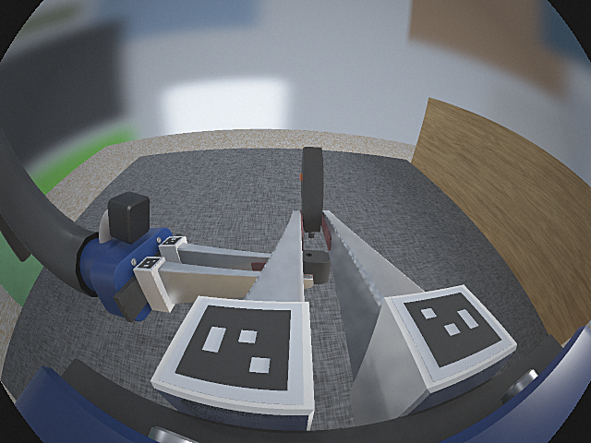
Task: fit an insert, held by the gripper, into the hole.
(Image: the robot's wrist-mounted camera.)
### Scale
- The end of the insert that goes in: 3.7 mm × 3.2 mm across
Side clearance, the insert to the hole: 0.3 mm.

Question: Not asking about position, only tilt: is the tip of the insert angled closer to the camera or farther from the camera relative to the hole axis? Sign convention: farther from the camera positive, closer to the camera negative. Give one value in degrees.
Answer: -1.4
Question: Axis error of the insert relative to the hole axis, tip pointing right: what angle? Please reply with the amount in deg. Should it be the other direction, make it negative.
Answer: +4.2
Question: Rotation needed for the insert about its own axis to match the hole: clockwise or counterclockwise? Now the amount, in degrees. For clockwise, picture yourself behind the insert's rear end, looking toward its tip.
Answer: Unclear from this view: probably between 13.0 degrees clockwise and 59.0 degrees counterclockwise. I'd look again from closer, or from another side.
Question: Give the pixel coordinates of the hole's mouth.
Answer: [308, 254]
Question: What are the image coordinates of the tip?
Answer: [311, 237]
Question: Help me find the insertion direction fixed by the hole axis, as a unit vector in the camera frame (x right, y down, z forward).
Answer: [-0.06, 0.93, 0.36]
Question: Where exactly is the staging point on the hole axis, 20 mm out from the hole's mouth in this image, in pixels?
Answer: [312, 223]
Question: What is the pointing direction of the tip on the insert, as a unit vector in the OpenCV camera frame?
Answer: [0.01, 0.94, 0.33]
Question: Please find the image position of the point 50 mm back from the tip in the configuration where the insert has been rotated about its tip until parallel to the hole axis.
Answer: [319, 148]
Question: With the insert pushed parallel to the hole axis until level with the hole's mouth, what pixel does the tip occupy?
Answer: [309, 254]
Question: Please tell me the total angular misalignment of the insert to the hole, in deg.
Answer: 4.5 degrees
